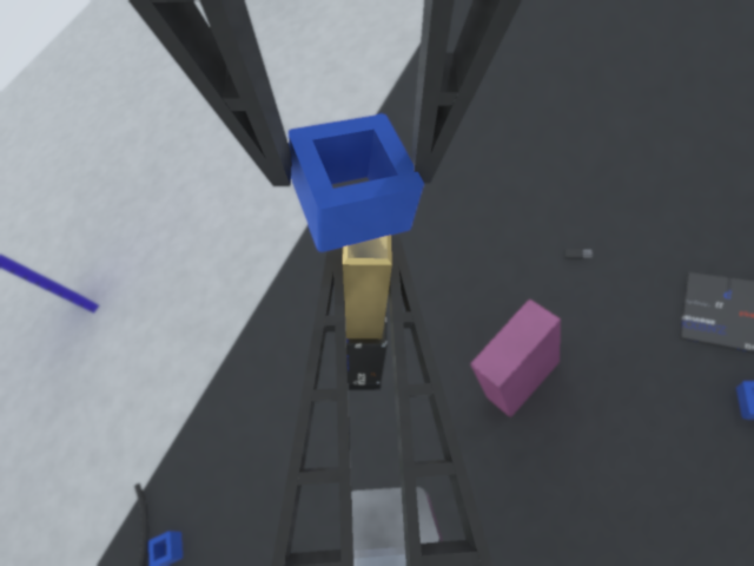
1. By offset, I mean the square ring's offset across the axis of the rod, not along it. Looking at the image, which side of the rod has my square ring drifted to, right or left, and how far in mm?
Left, 4 mm
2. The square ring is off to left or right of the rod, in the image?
Left
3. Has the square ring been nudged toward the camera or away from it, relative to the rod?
Away from it
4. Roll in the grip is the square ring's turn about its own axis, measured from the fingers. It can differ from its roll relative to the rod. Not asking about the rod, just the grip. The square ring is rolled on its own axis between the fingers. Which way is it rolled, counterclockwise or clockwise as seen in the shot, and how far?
Counterclockwise, 20°
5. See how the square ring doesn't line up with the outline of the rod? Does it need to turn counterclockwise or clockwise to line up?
clockwise
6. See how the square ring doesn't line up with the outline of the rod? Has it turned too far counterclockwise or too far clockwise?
counterclockwise
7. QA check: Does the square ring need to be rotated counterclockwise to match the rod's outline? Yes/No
No
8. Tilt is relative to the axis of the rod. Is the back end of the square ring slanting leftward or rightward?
It slants rightward.
